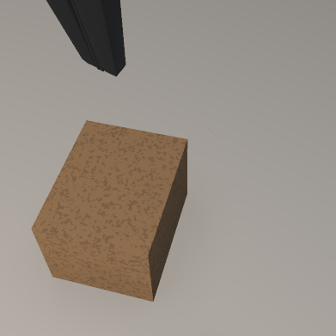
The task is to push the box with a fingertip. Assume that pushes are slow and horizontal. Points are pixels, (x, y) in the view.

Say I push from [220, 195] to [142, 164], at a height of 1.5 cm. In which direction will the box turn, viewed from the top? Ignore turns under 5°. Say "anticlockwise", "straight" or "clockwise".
anticlockwise
